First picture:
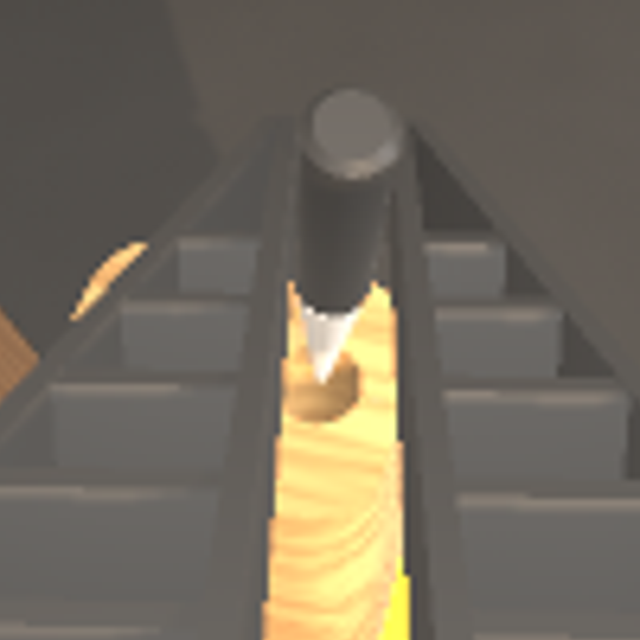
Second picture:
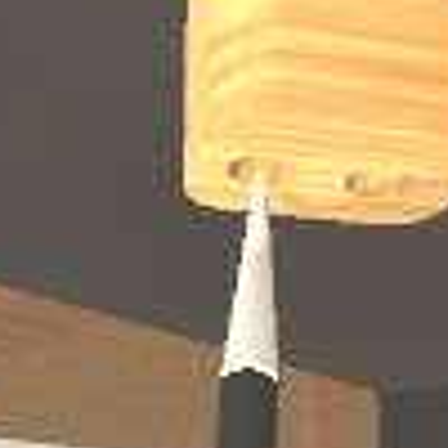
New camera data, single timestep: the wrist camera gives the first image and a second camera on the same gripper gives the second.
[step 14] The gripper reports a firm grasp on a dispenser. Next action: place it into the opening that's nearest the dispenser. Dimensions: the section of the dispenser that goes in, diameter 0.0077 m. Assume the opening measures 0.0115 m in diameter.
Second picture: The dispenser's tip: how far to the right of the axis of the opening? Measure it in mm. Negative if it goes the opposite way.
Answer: -1
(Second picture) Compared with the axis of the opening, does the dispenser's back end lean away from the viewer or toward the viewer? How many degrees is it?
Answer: Toward, 18 degrees
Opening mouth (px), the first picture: [316, 382]
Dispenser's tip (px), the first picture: [320, 374]
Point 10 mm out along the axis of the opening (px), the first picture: [315, 335]
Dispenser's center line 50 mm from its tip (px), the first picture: [339, 226]
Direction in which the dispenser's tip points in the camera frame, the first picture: [-0.03, 0.46, 0.89]
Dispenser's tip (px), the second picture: [261, 175]
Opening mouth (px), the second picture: [265, 170]
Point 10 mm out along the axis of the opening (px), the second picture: [265, 235]
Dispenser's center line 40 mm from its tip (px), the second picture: [247, 413]
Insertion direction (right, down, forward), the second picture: [0.01, -0.99, 0.15]
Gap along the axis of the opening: 0 mm
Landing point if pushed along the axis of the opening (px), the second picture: [261, 173]
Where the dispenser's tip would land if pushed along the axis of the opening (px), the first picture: [320, 376]
